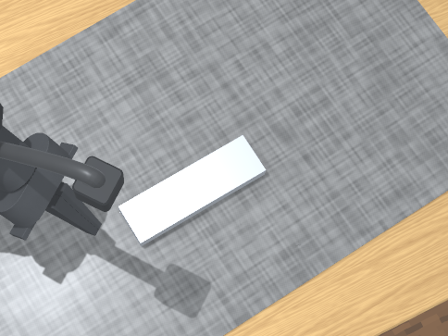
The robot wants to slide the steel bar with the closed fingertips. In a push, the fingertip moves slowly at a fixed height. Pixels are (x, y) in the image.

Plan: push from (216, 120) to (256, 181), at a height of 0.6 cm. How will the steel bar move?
It slides, and turns clockwise by about 30° (seen from above).
